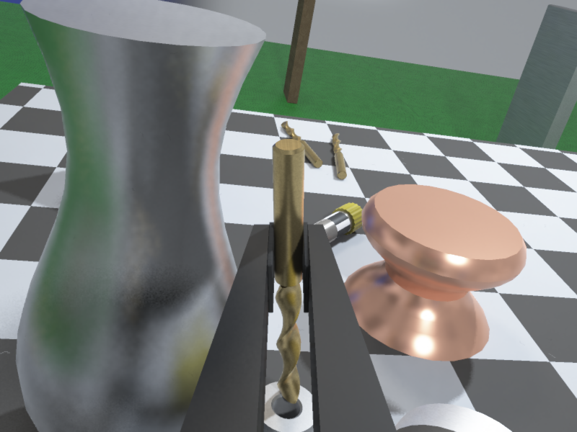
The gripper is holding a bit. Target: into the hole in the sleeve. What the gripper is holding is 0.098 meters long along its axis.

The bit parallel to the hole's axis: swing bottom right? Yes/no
No
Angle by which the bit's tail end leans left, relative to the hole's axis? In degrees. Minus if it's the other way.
+8.4
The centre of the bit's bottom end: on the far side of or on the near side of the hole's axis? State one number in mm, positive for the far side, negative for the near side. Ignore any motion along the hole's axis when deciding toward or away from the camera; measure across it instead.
+4.2
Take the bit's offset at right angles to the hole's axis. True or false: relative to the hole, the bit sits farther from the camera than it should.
True
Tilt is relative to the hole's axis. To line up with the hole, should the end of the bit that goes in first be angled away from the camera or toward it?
toward
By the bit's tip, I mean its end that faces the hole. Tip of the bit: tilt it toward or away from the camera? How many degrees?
Toward, 6.6°
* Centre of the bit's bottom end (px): (288, 395)
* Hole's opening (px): (286, 405)
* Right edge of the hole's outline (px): (300, 409)
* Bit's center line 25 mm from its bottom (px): (288, 347)
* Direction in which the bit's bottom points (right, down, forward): [0.00, 0.83, 0.55]
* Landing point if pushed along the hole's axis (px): (288, 396)
